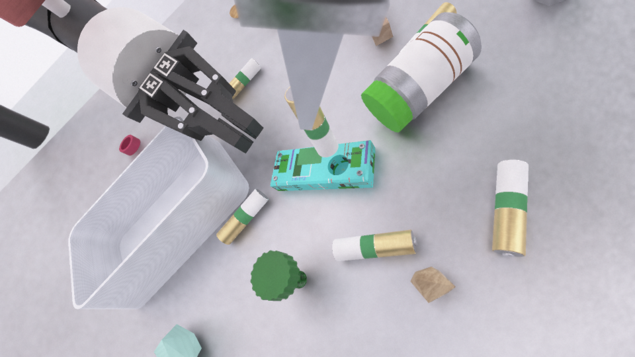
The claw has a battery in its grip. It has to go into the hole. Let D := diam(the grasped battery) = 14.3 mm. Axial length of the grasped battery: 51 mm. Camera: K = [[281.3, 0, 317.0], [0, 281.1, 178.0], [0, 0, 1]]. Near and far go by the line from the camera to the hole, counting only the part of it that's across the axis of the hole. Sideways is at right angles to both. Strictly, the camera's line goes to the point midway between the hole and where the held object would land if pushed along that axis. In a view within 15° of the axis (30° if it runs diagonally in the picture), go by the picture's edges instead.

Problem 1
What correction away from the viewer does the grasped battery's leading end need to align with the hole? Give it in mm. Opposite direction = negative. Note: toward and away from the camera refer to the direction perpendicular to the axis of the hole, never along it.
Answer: 2
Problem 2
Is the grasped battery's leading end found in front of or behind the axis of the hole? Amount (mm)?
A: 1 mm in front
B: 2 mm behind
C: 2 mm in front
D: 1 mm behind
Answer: C
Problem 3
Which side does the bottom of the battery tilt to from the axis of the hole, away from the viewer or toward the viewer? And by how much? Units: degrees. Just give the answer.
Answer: 1° toward
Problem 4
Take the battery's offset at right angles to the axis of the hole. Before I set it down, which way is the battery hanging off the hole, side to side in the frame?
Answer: Right
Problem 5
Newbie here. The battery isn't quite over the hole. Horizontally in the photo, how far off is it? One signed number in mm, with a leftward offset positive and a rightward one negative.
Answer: -3 mm
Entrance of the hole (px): (337, 164)
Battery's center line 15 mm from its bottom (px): (320, 134)
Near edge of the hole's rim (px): (344, 171)
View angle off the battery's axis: 41°
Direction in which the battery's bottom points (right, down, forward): [0.34, 0.49, 0.80]
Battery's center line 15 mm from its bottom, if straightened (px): (317, 136)
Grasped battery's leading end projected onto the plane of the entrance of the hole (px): (342, 164)
